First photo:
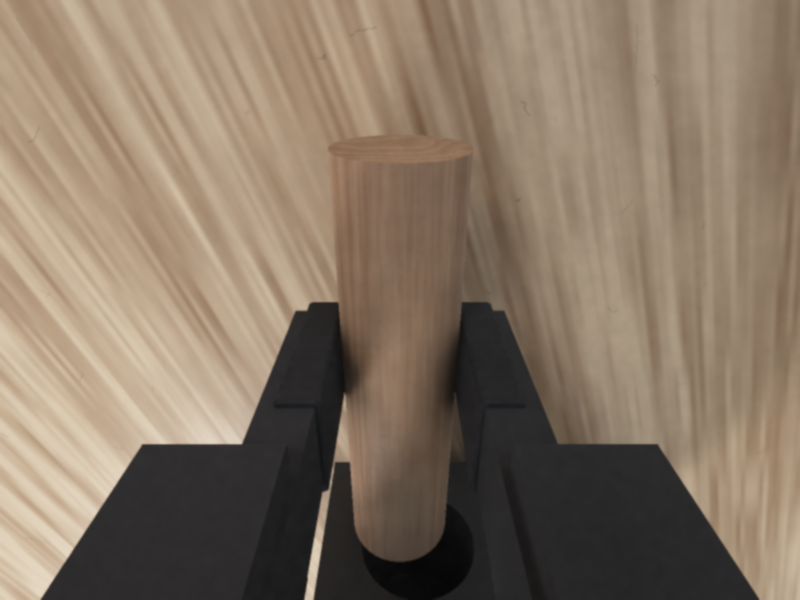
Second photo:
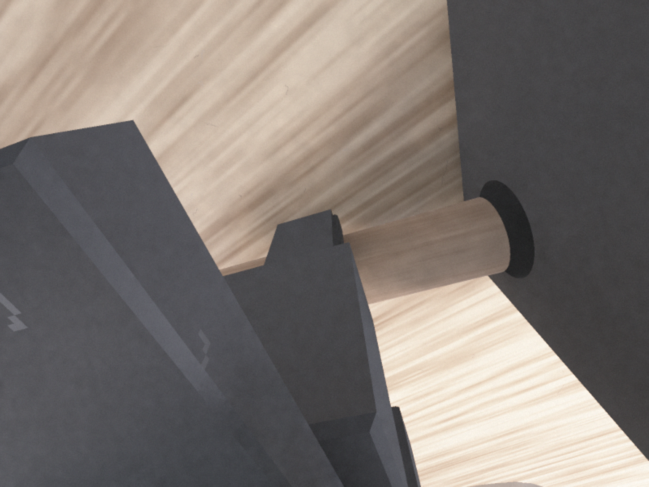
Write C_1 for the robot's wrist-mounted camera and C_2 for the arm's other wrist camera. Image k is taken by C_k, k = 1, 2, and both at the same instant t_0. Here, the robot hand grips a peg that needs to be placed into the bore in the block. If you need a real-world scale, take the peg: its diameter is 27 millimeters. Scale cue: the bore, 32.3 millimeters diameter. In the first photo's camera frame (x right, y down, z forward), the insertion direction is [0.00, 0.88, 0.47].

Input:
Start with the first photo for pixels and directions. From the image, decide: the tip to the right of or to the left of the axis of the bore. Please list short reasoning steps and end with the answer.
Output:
Tip at [399, 517], bore at [417, 542]
Gap along the axis ≈ 1.4 mm
Pushed straight in, it lands at [399, 520]
Its miss has a component of 18.5 px to the left
Scale that way ≈ 3.39 px/mm
Offset = 18.5 / 3.39 = 5.5 mm
Final answer: left
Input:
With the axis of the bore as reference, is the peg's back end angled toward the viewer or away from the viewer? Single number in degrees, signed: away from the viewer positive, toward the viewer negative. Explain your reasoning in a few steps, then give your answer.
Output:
Tip at [399, 517]
50 mm back along its center line: [399, 387]
If it were straight, that would be at [399, 385]
The difference has a component of 1.7 px toward the viewer
At about 2.58 px/mm, that's 1.7 / 2.58 = 0.7 mm
Its back end leans asin(0.7 / 50) = 1° that way, so its tip points away from the viewer
Final answer: -1
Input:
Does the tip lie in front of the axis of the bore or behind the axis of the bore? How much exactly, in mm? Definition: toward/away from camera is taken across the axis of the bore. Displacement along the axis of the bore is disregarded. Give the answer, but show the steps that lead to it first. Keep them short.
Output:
The first photo: tip at [399, 517], bore at [417, 542]
The second photo: tip at [487, 234], bore at [502, 229]
Let g be the gap along the axis, d the offset away from the first photo's camera, and s the offset to the right in the first photo
s ≈ -5.4 mm
In the first photo it looks 6.3 mm out along the axis: 0.56 g + 0.83 d + 0.03 s = 6.3
In the second photo it looks 4.7 mm out along the axis: 0.92 g + 0.32 d - 0.22 s = 4.7
Solving: g = 1.4 mm, d = 6.8 mm
Final answer: behind, 6.8 mm
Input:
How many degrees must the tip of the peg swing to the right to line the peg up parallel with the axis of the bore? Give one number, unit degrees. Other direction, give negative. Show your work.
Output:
Tip at [399, 517]
50 mm back along its center line: [399, 387]
If it were straight, that would be at [399, 385]
The difference has a component of 0.4 px to the right
At about 4.03 px/mm, that's 0.4 / 4.03 = 0.1 mm
Its back end leans asin(0.1 / 50) = 0° that way
Final answer: 0
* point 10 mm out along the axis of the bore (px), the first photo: [418, 519]
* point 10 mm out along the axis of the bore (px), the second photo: [470, 237]
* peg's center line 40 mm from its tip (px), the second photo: [376, 263]
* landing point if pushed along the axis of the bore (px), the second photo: [491, 233]
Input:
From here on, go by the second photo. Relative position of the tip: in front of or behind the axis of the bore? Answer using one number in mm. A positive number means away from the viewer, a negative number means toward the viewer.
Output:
+8.7
